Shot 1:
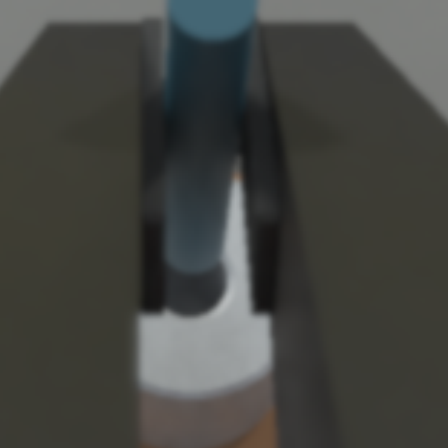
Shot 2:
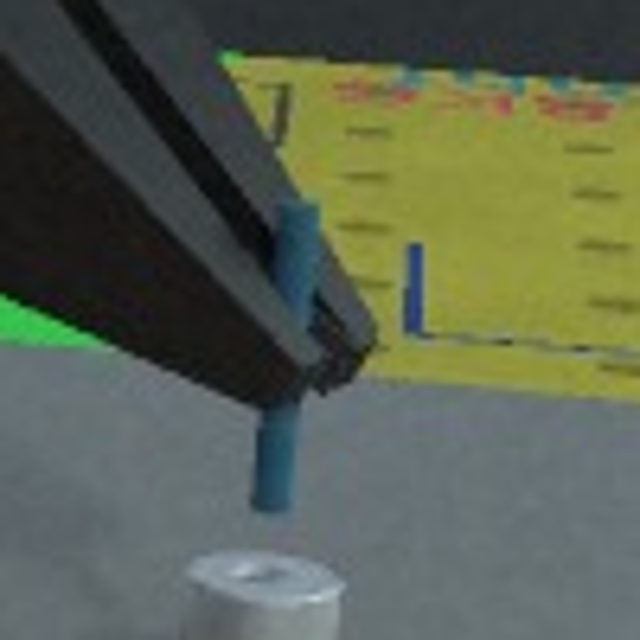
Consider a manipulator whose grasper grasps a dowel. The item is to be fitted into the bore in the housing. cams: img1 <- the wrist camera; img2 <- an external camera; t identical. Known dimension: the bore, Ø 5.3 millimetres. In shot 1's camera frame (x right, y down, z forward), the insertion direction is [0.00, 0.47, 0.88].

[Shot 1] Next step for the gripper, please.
It's lined up and straight, so push it straight in.
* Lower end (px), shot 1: (192, 242)
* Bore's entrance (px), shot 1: (189, 278)
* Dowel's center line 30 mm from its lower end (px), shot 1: (211, 15)
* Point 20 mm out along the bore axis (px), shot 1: (199, 161)
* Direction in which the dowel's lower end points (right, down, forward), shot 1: [0.00, 0.47, 0.88]
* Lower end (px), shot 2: (270, 508)
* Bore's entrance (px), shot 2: (263, 575)
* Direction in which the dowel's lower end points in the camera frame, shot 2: [-0.05, 0.91, 0.40]
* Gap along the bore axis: 7.2 mm
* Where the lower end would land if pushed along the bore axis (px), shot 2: (263, 575)
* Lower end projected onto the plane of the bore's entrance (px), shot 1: (189, 278)
